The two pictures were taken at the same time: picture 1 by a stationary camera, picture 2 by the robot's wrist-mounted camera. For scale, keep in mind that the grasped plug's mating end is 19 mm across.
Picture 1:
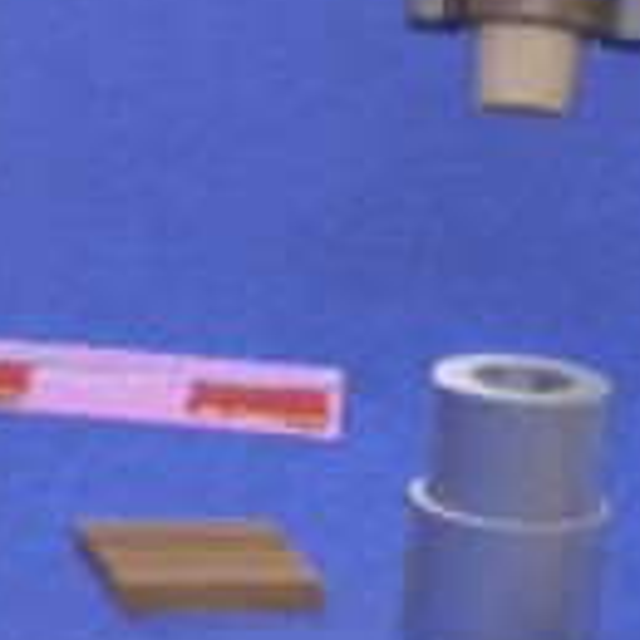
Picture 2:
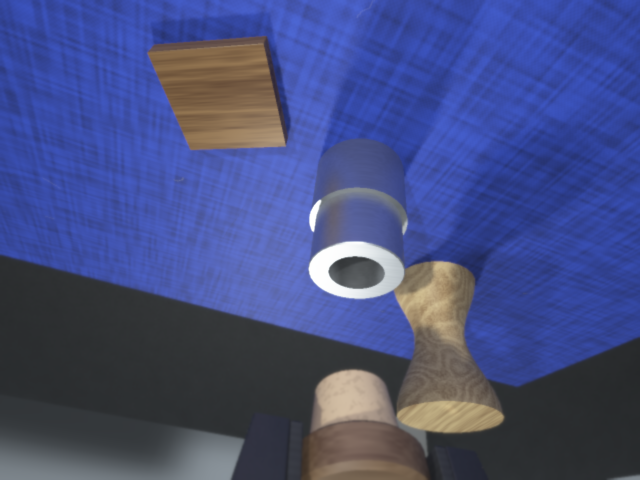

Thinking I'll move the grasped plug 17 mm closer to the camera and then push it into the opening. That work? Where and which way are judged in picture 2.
Not yet. That move goes the wrong way. Tilt the grasped plug's rear end 6° left and 18° farther from the camera, pivoting on its leading end. Shift the grasped plug 17 mm farther from the camera. Then guide it straight in.
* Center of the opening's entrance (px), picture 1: (522, 378)
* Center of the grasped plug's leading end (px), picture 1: (520, 110)
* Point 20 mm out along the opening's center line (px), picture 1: (533, 271)
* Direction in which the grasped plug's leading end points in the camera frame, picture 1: [-0.12, 0.99, -0.07]
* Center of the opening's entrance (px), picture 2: (356, 273)
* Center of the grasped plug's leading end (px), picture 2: (351, 394)
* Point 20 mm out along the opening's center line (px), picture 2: (354, 326)
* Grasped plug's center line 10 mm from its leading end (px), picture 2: (354, 436)
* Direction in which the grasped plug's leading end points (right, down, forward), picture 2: [-0.01, -0.51, 0.86]
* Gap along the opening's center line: 46 mm
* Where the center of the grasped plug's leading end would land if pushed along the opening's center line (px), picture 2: (357, 240)
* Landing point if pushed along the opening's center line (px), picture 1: (496, 352)
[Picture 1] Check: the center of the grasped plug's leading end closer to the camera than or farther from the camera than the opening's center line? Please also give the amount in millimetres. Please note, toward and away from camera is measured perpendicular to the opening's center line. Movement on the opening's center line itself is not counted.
17 mm farther
